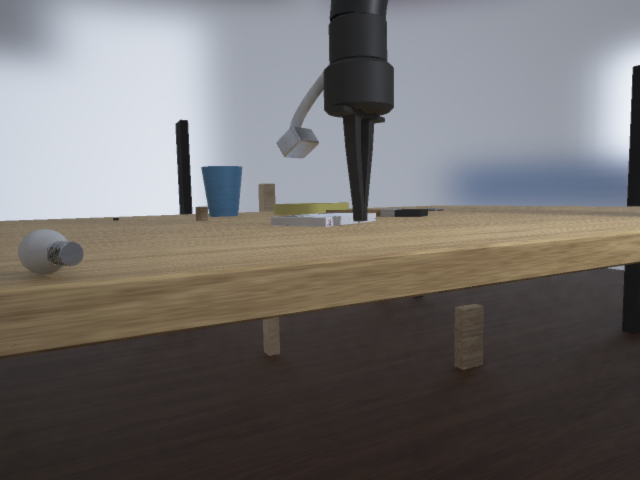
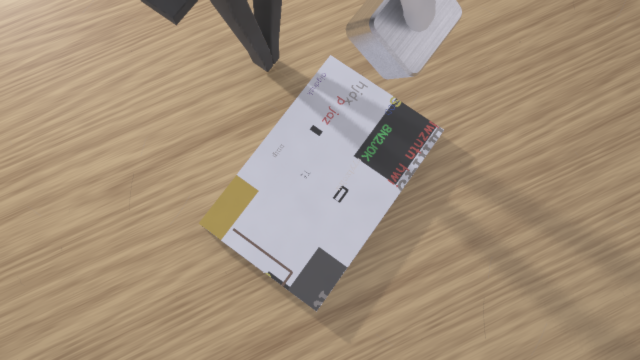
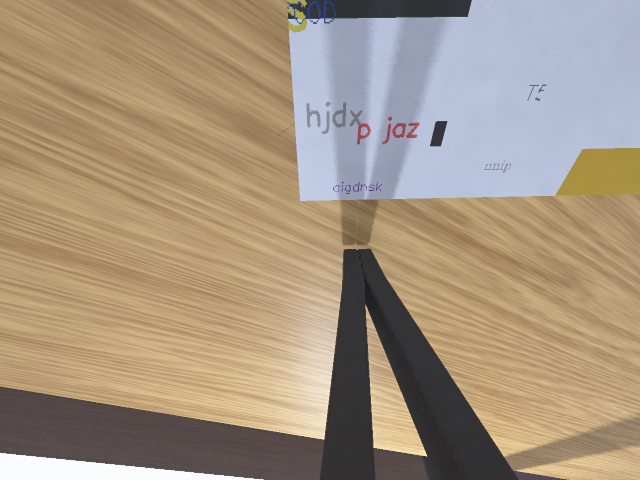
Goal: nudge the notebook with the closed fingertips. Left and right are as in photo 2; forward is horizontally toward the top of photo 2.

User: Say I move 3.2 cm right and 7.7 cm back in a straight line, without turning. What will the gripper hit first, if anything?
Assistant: The notebook
